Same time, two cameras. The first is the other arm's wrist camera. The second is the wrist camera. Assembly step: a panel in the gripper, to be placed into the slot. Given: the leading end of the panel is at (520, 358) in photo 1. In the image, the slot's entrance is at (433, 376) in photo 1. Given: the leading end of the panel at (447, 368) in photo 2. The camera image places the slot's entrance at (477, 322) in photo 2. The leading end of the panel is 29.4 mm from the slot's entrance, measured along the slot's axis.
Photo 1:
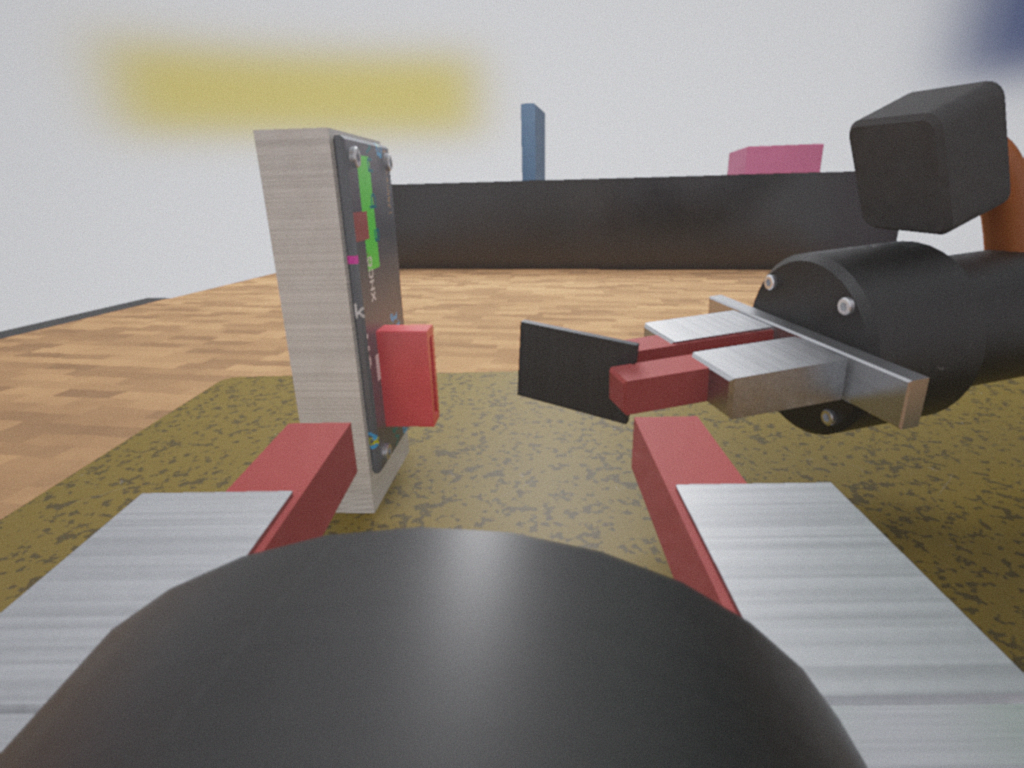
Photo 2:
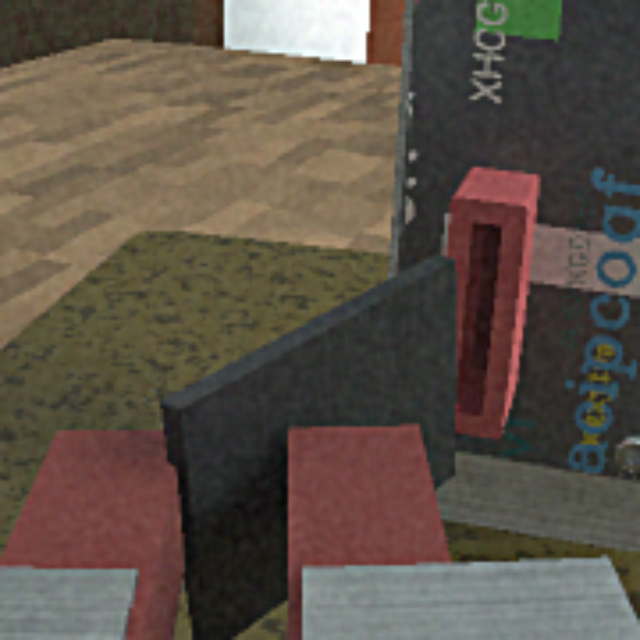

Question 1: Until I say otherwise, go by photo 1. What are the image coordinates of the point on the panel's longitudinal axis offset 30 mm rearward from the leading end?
(605, 378)

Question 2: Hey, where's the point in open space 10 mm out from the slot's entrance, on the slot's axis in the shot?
(462, 376)

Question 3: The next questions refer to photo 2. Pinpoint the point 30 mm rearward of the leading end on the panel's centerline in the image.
(254, 492)

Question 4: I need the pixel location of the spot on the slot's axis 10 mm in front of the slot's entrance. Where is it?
(466, 350)

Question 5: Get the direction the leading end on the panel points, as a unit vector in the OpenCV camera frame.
[0.67, -0.37, 0.64]

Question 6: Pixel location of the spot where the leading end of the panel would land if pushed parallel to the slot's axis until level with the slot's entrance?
(485, 279)

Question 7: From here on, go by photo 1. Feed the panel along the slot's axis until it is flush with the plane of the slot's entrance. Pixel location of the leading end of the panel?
(432, 358)

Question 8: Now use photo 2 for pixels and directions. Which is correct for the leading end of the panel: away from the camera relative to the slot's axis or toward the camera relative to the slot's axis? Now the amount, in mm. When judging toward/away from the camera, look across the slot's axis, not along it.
Toward, 6.0 mm

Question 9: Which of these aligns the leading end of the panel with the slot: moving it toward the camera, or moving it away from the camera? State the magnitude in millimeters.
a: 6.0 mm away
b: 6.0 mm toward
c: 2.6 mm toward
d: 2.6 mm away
a

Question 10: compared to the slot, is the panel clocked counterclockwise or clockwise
counterclockwise

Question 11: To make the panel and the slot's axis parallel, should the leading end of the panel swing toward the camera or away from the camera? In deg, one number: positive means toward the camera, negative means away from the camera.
-13

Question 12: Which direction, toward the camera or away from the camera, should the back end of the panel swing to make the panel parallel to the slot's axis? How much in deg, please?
Toward, 13 deg

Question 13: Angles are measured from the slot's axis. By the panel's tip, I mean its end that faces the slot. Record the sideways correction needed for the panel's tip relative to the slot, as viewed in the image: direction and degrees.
Left, 22°

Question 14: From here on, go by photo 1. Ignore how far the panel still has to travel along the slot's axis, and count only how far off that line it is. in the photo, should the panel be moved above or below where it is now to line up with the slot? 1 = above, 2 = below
2

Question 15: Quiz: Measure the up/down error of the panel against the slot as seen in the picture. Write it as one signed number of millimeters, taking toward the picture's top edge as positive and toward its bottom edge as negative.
+5.9 mm
